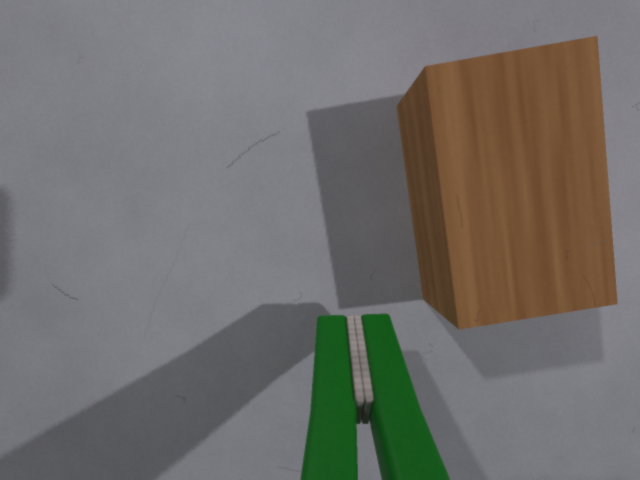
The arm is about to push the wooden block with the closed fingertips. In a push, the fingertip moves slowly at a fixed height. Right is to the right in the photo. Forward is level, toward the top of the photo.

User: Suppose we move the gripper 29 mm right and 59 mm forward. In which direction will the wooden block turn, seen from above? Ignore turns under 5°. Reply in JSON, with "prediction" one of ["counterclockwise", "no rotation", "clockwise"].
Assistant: {"prediction": "clockwise"}

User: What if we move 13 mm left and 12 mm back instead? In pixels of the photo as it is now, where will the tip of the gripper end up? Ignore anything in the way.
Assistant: [313, 361]

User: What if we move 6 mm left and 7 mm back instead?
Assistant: [334, 347]

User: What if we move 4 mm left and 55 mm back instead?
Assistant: [339, 474]
